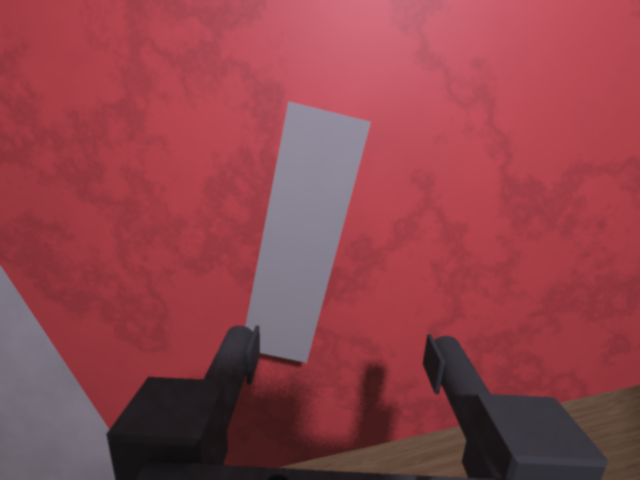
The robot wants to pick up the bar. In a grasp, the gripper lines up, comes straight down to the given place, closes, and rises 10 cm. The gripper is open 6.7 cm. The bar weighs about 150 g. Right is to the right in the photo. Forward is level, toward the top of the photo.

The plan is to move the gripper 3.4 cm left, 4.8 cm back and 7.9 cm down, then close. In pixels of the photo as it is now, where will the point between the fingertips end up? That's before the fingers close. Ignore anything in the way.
(285, 334)

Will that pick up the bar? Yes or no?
Yes
